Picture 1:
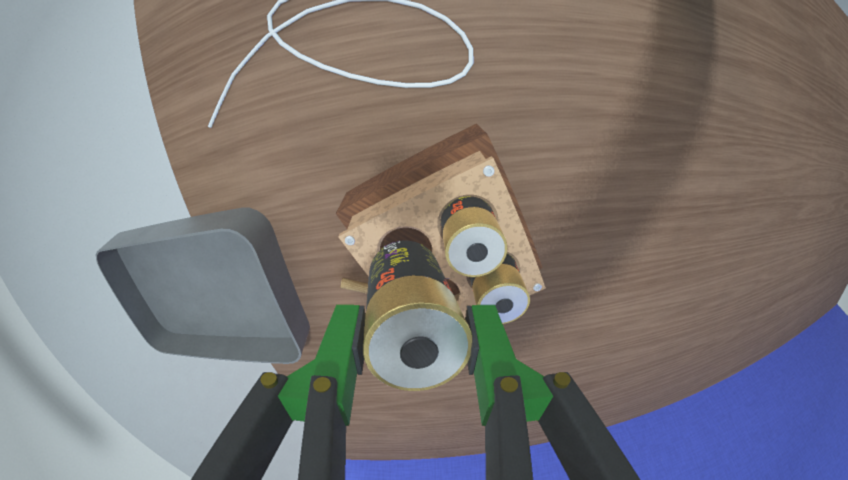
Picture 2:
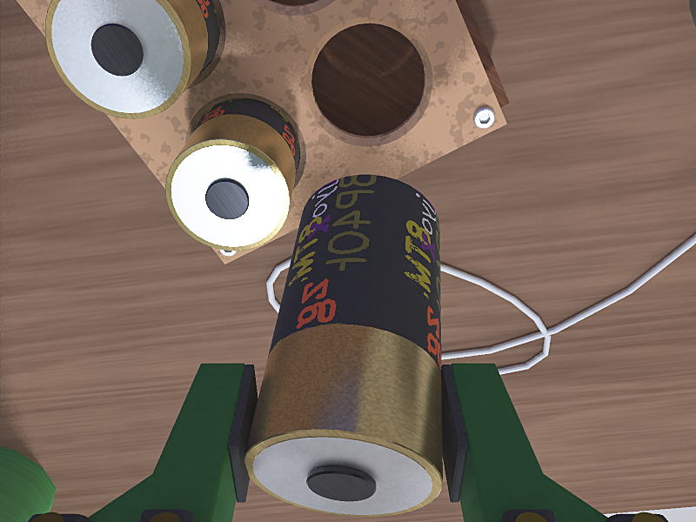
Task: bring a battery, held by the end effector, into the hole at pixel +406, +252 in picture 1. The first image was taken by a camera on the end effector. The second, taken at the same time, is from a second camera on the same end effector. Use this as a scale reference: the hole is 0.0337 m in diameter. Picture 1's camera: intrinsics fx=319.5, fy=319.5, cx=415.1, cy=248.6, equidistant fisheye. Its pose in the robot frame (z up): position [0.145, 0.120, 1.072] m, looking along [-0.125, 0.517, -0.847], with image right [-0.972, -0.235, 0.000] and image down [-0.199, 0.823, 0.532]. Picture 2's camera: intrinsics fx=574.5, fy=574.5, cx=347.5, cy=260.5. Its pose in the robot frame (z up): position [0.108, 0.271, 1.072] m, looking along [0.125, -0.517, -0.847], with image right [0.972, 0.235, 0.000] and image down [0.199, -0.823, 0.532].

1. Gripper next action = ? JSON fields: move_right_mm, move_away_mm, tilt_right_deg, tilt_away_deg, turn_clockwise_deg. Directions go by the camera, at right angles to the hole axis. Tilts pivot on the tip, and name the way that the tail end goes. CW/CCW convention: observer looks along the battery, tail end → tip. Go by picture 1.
{"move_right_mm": 0.3, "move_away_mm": 20.2, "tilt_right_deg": -5, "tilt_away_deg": 14, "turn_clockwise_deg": 0}
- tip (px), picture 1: [404, 274]
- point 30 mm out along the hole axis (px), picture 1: [404, 281]
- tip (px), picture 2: [369, 228]
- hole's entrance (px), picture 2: [368, 85]
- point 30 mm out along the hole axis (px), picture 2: [372, 118]
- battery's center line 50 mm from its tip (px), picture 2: [348, 419]
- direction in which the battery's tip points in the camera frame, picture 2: [0.10, -0.72, 0.69]
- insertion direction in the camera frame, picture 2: [0.00, -0.53, 0.85]
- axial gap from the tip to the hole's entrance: 50 mm
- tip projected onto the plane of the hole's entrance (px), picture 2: [364, 150]
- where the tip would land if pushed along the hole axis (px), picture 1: [406, 224]

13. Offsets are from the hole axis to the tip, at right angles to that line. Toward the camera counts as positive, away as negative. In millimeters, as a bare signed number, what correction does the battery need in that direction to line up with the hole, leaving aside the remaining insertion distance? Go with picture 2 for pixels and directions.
20
